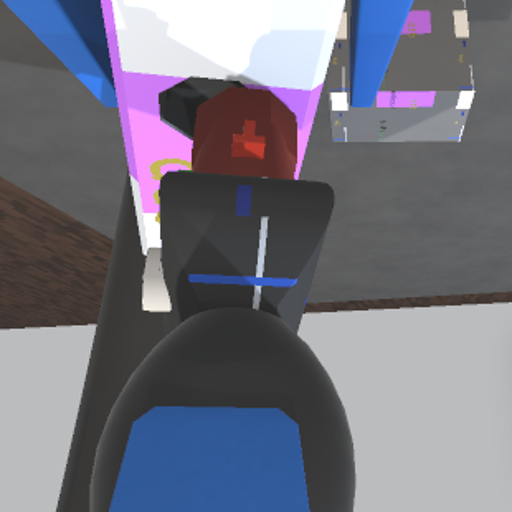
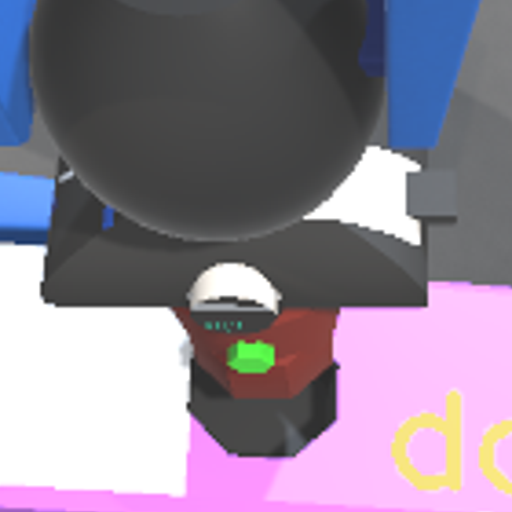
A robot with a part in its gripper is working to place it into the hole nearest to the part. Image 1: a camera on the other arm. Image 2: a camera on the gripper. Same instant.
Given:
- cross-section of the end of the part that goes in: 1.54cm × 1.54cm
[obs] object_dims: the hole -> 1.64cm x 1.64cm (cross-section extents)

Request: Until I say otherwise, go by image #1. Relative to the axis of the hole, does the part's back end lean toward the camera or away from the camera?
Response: Toward
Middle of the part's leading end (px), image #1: (246,122)
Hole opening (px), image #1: (213,112)
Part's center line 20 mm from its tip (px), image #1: (240,222)
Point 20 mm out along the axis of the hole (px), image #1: (202,224)
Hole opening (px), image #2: (264,386)
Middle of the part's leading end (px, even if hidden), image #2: (267,339)
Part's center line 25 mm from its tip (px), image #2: (245,233)
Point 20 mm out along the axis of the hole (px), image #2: (281,312)
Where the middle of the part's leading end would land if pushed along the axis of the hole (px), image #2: (265,344)
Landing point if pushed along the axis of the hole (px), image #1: (246,115)
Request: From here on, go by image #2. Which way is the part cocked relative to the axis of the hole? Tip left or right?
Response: Right
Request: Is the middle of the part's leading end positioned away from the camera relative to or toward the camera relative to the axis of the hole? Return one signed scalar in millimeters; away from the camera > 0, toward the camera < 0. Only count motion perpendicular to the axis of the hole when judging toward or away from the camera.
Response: 5.2
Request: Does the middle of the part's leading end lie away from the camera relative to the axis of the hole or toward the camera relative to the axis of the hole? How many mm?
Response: 5.2 mm away
